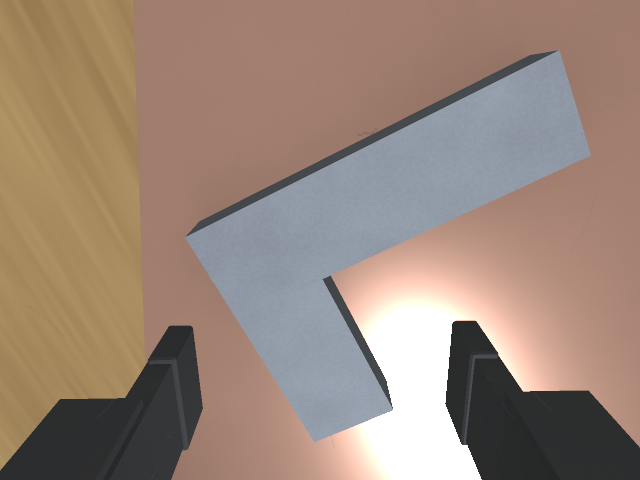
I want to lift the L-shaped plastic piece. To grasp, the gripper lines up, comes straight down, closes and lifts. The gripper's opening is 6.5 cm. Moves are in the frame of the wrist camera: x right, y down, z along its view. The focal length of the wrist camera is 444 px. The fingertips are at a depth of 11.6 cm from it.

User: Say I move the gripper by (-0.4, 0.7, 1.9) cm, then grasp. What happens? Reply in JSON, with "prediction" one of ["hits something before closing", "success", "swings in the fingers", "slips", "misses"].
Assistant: {"prediction": "misses"}

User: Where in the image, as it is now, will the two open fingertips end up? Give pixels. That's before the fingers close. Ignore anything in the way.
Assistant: (202, 373) and (416, 369)

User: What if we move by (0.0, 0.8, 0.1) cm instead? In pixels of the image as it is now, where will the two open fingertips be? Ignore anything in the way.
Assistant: (199, 397) and (446, 393)

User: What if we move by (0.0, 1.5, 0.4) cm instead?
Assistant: (202, 421) and (444, 417)

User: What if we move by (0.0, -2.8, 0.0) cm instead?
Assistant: (198, 260) and (448, 255)

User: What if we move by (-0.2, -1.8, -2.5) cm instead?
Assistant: (156, 317) and (473, 311)

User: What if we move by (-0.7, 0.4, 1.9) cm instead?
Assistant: (191, 363) and (405, 359)

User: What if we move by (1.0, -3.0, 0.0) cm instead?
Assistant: (235, 253) and (485, 248)
